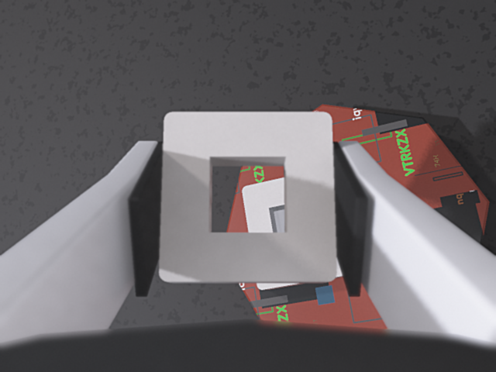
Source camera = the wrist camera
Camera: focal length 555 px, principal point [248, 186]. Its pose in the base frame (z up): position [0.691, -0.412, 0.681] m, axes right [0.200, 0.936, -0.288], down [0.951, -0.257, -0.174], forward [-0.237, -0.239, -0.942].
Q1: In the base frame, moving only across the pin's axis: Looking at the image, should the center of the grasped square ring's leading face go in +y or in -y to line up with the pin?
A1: -y

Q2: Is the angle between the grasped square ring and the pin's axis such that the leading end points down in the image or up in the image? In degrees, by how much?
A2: down, 2 degrees
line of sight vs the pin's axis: 14 degrees
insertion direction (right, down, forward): [0.29, 0.17, 0.94]
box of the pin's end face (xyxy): [273, 207, 299, 233]
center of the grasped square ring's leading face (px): [248, 201]
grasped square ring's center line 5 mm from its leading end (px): [248, 197]

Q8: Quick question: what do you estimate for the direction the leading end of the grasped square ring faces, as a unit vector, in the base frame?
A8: [-0.03, -0.29, -0.96]

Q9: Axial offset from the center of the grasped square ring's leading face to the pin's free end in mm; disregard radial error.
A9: Unclear when looking along the axis: probably 40 to 60 mm. A side view would settle it.

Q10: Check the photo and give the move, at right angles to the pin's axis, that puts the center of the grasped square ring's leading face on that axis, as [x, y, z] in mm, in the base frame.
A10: [-1.2, -1.1, 0.0]
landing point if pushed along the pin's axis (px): [290, 223]

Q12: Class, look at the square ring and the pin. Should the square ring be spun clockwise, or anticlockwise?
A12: anticlockwise

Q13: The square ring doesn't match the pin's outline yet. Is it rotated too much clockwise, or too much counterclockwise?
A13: It's rotated too much clockwise.

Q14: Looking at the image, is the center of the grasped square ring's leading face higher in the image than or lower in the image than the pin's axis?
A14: lower

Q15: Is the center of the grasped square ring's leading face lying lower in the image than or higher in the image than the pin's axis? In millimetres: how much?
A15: lower, 1.0 mm

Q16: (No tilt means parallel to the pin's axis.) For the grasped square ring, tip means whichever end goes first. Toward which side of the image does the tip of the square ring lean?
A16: Left

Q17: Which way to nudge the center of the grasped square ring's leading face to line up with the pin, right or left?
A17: left

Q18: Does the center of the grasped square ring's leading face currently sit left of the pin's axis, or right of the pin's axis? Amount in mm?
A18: right, 1.3 mm
